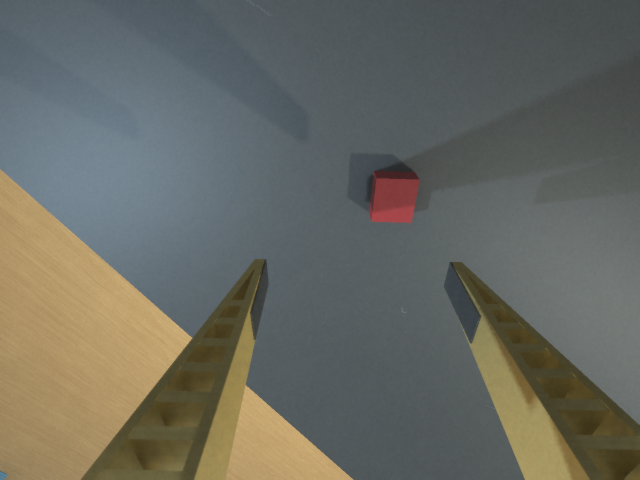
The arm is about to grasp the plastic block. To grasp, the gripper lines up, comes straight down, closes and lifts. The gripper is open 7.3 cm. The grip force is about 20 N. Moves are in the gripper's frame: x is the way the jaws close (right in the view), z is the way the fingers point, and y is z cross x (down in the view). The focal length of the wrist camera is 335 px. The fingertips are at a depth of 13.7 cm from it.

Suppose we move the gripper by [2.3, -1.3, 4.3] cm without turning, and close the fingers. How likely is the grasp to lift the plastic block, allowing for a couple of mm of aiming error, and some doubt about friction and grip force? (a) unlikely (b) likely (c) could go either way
c

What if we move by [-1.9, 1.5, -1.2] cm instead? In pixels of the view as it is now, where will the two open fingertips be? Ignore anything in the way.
[219, 318] and [400, 320]

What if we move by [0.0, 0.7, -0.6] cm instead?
[266, 294] and [447, 297]
